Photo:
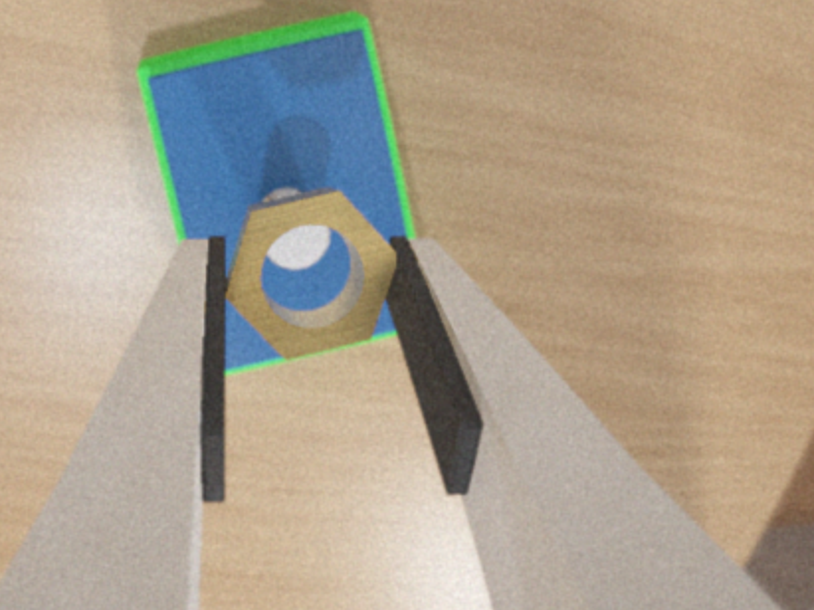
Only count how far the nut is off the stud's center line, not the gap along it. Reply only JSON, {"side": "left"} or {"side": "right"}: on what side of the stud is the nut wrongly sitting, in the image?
{"side": "left"}
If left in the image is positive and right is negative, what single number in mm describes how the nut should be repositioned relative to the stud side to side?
-1 mm
